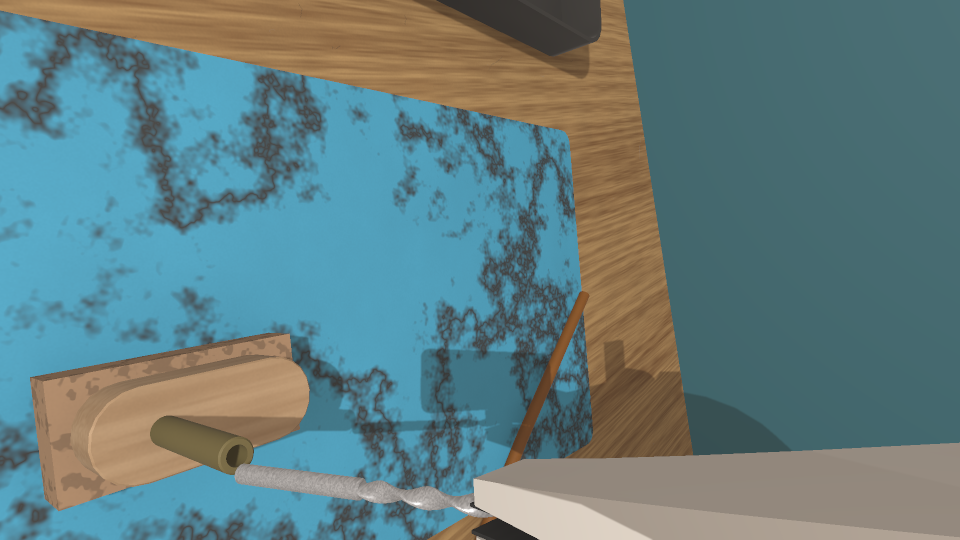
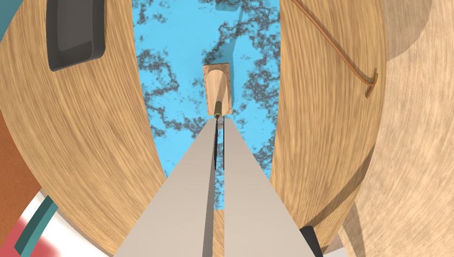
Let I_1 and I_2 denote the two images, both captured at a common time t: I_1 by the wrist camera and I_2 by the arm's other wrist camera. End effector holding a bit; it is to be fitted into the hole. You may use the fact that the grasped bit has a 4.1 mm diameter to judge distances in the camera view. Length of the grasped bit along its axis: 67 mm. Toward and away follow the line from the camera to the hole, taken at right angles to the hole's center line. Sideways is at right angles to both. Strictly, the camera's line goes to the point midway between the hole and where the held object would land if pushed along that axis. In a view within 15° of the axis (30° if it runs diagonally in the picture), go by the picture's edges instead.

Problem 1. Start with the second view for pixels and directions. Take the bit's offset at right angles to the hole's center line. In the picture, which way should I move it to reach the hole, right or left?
left
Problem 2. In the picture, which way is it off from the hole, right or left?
right
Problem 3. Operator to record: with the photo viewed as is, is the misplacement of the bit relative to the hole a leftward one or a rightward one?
Rightward
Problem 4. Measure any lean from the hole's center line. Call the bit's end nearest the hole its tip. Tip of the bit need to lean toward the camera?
Yes
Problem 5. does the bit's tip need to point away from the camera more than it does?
no
